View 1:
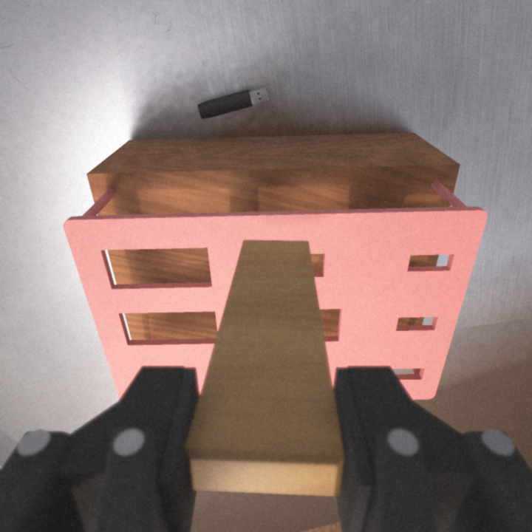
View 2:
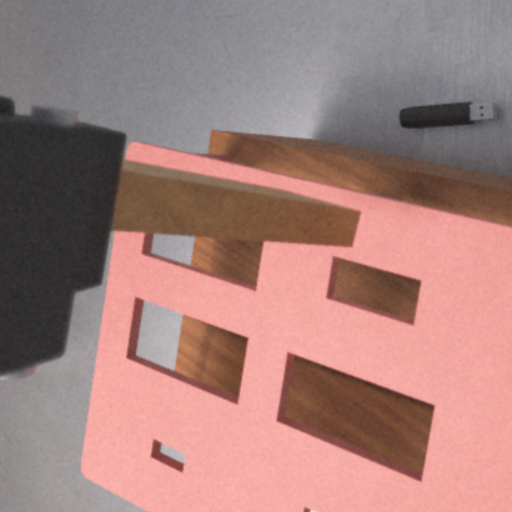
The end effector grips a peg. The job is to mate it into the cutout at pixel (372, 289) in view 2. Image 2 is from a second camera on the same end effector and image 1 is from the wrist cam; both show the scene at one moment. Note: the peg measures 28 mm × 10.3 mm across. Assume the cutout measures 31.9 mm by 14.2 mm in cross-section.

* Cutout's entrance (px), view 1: (293, 266)
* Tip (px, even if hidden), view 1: (275, 250)
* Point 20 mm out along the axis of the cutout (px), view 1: (296, 288)
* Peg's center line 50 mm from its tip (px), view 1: (272, 307)
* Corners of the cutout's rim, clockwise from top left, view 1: (262, 254), (325, 253), (323, 276), (263, 278)
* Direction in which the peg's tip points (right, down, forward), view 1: [0.04, -0.41, 0.91]
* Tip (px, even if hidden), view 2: (318, 217)
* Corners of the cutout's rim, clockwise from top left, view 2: (332, 255), (421, 280), (413, 325), (325, 298)
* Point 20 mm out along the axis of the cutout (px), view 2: (339, 300)
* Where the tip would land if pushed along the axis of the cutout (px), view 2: (357, 213)
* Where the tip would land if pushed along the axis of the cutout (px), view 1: (274, 227)
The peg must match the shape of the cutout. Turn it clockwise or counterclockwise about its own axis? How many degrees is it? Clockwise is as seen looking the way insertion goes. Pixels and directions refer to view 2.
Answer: Counterclockwise, 1°
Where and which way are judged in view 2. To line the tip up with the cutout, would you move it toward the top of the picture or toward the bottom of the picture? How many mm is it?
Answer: Down, 24.4 mm
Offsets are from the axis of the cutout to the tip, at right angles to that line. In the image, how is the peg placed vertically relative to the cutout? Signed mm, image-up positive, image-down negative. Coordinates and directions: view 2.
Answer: +24.4 mm
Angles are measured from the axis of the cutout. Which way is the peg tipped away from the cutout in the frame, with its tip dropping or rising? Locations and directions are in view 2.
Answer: dropping
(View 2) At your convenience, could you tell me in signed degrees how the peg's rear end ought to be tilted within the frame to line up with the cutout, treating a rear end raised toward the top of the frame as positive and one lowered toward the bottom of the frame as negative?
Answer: -8°
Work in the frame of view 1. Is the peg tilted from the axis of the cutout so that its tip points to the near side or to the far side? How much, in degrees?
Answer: Far side, 8°
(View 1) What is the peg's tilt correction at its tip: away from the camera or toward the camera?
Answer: The tip needs 8° toward the camera.
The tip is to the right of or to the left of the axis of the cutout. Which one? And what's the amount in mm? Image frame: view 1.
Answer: Left, 7.8 mm
